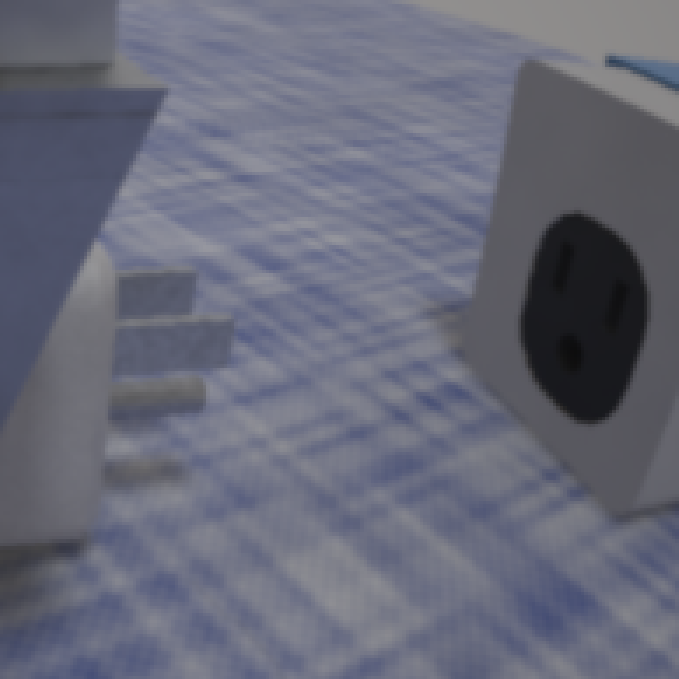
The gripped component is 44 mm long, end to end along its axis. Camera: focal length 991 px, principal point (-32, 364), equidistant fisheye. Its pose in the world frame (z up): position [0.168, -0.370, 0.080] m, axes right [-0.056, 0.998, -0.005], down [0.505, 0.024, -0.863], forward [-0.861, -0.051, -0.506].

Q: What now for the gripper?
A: Shift the gripped component 0.6 mm toward the top of the picture. Then push it straight in.

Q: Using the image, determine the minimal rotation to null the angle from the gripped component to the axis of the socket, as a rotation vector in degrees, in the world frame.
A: [0, 0, 0]

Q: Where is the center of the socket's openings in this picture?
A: (579, 318)

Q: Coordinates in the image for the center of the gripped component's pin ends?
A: (207, 351)

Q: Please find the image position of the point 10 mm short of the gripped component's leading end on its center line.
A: (128, 358)

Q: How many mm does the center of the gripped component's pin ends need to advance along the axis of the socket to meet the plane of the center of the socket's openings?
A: 60.1 mm

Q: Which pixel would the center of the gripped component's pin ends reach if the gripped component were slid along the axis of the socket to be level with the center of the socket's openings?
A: (579, 322)

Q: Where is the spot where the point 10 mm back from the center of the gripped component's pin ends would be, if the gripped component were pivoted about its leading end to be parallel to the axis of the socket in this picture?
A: (128, 358)
